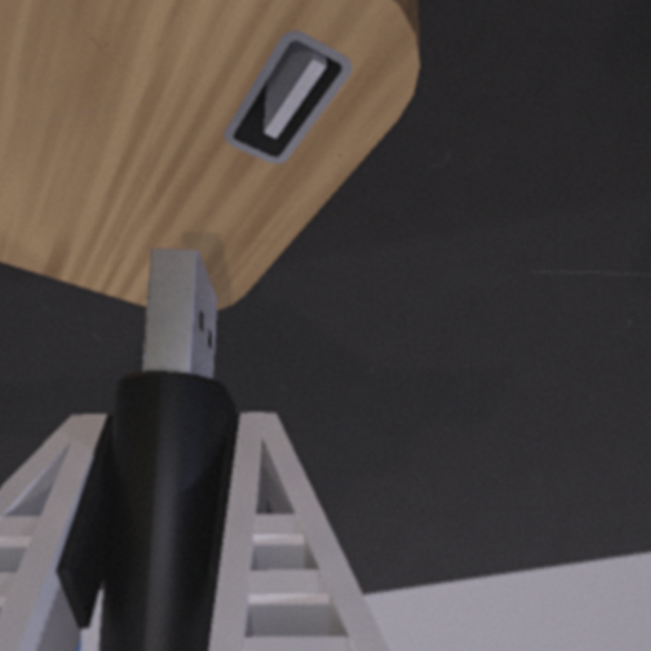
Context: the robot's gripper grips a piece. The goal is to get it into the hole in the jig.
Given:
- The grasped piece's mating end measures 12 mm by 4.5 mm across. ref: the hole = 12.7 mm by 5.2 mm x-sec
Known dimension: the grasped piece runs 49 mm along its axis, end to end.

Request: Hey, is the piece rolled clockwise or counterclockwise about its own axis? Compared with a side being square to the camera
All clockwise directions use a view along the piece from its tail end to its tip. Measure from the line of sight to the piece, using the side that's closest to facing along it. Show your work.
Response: Across its tip, its midline runs from (164, 273) to (209, 275)
Square to the camera, that would run from (163, 271) to (209, 277)
So it's rolled about 12° counterclockwise
Answer: counterclockwise
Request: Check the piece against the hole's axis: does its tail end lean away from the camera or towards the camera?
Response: away
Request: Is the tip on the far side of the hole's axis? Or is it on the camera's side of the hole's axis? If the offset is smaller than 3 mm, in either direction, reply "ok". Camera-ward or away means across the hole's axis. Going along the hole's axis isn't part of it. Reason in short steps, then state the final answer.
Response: Tip at (186, 274), hole at (284, 103)
Gap along the axis ≈ 12.3 mm
Pushed straight in, it lands at (195, 173)
Its miss has a component of 81.3 px away from the camera
Scale that way ≈ 7.75 px/mm
Offset = 81.3 / 7.75 = 10.5 mm
Answer: far side
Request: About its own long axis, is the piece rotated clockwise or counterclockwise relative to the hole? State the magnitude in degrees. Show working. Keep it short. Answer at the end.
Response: Across its tip, its midline runs from (164, 273) to (209, 275)
Matched to the hole, that would run from (164, 268) to (207, 279)
So it's rolled about 31° counterclockwise
Answer: 31° counterclockwise
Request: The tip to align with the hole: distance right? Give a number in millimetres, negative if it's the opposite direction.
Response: +8.2
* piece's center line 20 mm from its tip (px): (174, 472)
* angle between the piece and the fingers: 40°
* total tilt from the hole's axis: 12°
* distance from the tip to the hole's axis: 13.3 mm
